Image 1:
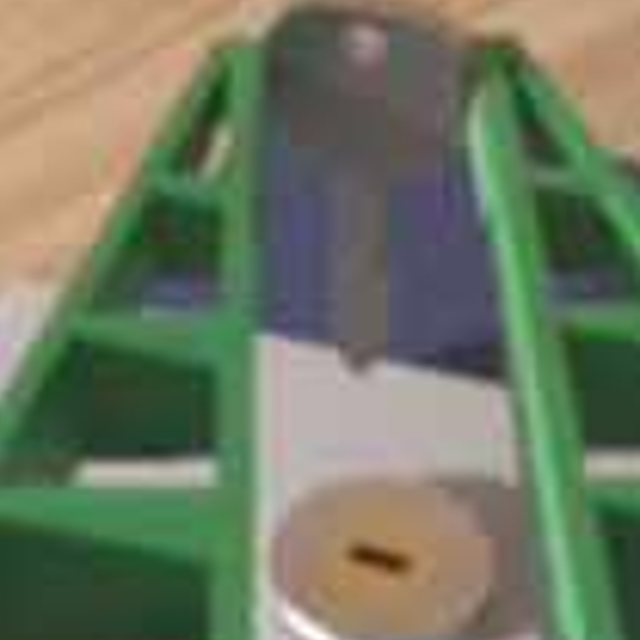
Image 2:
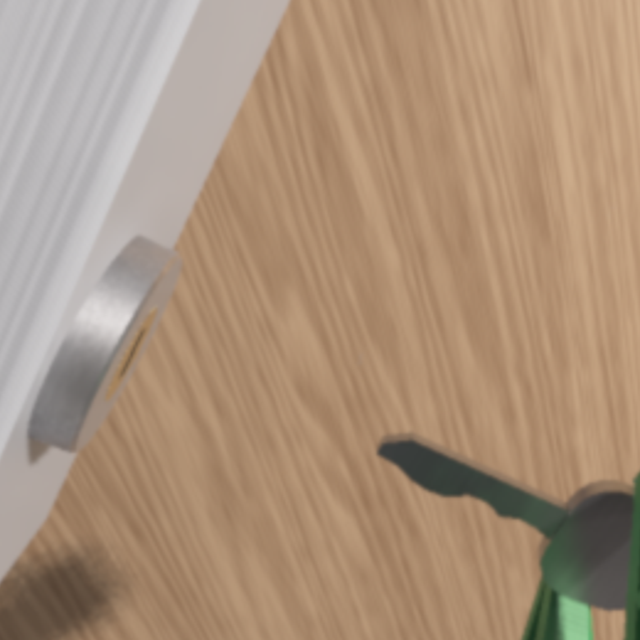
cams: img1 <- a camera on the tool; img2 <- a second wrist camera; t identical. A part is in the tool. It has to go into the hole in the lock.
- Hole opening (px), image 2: (131, 353)
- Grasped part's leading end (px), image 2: (379, 444)
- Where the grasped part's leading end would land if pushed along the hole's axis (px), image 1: (361, 554)
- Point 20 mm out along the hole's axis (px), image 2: (302, 427)
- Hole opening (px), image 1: (379, 559)
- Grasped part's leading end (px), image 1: (363, 368)
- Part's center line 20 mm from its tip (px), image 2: (514, 504)
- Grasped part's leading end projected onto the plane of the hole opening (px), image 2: (138, 338)
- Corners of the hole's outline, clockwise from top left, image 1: (353, 542), (411, 557), (405, 575), (346, 560)
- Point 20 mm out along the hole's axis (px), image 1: (382, 434)
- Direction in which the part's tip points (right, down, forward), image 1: [0.01, 0.81, 0.59]
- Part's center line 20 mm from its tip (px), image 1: (365, 222)
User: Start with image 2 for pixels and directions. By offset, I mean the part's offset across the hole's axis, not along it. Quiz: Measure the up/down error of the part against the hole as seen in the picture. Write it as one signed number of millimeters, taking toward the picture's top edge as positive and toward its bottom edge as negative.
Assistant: +1.9 mm
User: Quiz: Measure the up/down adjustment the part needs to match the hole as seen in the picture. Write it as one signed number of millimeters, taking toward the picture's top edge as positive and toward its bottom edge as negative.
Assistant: -1.9 mm
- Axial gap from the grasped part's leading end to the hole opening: 29.1 mm
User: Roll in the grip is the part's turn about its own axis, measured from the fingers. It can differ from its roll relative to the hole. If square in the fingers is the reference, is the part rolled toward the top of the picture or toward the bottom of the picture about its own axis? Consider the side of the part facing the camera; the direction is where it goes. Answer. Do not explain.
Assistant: Up
